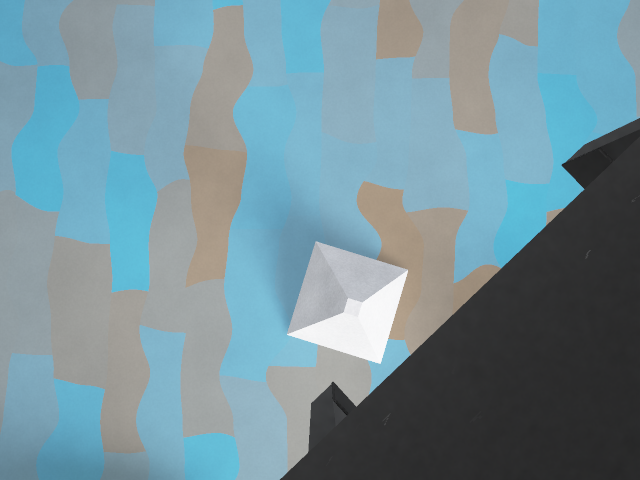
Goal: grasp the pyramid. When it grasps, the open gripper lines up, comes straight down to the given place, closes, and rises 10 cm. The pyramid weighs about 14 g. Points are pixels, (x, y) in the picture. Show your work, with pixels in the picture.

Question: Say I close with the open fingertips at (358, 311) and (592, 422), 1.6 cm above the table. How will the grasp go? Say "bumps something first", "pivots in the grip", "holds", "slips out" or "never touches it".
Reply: Way in: a finger hits the pyramid at (357, 316).
Answer: bumps something first
